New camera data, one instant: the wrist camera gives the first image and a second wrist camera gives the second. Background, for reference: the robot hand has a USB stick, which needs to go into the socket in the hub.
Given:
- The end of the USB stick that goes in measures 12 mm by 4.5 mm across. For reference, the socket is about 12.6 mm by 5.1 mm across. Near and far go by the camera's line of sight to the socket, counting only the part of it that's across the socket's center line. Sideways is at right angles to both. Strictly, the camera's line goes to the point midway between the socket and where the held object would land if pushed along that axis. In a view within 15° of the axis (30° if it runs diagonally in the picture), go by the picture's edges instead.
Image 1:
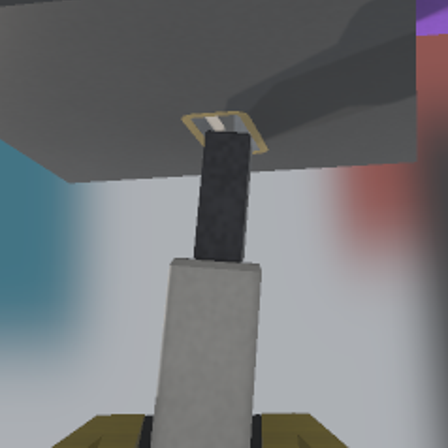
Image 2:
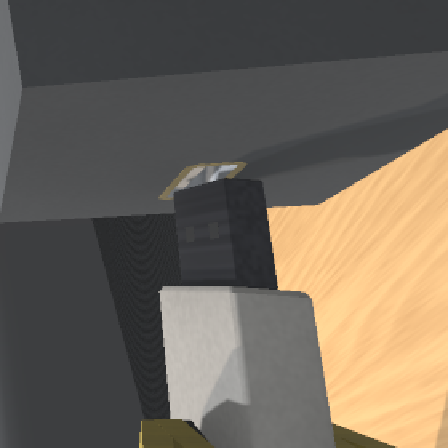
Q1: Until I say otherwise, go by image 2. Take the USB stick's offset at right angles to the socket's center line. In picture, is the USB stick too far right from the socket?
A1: Yes
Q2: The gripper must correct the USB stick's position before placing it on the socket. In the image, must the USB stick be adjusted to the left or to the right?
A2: To the left
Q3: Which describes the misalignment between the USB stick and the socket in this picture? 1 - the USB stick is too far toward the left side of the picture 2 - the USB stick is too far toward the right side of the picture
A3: 2
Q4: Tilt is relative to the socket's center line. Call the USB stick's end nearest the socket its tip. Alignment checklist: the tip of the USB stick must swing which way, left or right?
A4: left
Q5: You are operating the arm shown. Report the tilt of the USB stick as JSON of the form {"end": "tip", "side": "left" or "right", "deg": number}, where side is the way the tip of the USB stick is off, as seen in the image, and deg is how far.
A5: {"end": "tip", "side": "right", "deg": 8.9}
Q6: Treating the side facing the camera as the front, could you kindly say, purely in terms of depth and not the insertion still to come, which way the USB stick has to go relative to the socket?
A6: Toward the back
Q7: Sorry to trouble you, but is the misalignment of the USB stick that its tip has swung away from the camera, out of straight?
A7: No
